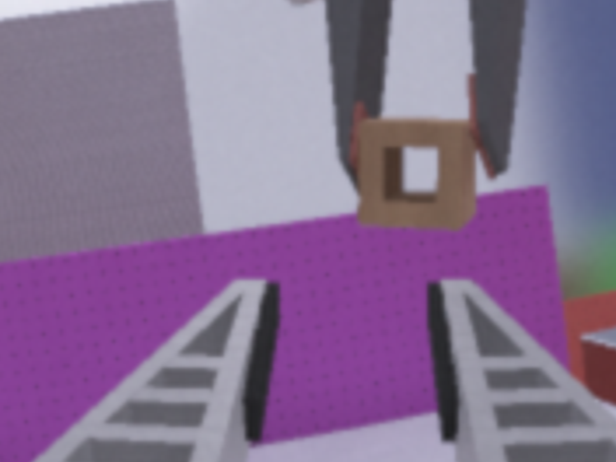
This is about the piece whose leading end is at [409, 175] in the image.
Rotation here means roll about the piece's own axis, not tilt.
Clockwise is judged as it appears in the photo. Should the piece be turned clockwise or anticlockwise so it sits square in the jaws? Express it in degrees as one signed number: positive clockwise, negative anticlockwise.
-15
